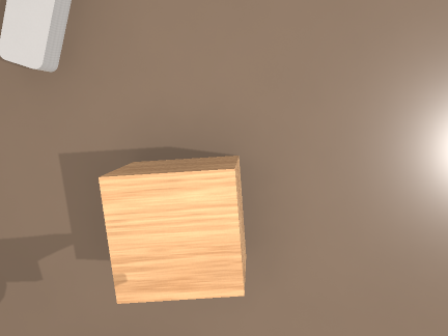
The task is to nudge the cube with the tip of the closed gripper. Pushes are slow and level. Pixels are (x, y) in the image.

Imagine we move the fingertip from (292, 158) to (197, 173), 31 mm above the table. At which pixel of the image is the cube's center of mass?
(183, 222)

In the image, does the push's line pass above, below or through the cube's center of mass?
Above it

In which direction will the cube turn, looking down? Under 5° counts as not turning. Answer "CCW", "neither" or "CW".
CCW
